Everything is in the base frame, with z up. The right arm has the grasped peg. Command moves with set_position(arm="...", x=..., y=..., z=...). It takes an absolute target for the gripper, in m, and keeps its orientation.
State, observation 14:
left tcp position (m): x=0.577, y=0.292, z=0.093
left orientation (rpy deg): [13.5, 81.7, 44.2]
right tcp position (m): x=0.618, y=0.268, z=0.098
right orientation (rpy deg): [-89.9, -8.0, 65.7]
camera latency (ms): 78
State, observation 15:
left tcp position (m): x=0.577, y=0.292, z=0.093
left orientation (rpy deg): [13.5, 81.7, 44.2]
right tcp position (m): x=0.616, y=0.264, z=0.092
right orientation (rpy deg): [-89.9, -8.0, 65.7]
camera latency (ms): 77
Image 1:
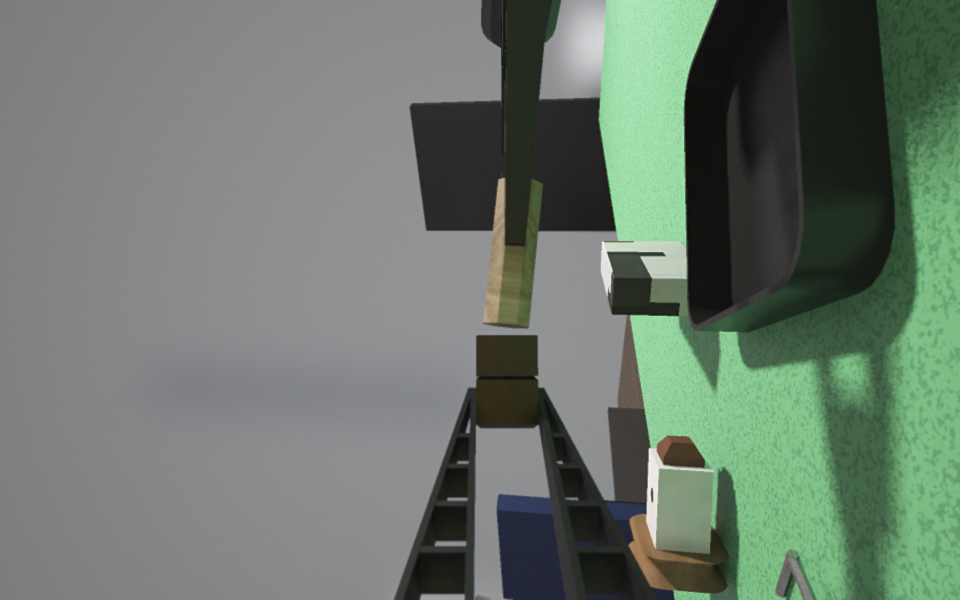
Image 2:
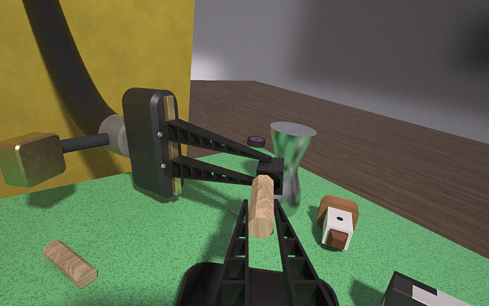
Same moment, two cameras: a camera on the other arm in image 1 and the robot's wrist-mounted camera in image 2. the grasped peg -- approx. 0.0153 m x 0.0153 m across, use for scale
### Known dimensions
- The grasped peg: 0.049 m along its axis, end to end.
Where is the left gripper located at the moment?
x=0.577, y=0.292, z=0.093

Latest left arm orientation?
[13.5, 81.7, 44.2]

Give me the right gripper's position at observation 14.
x=0.618, y=0.268, z=0.098

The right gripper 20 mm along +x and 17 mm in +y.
set_position(arm="right", x=0.636, y=0.281, z=0.092)
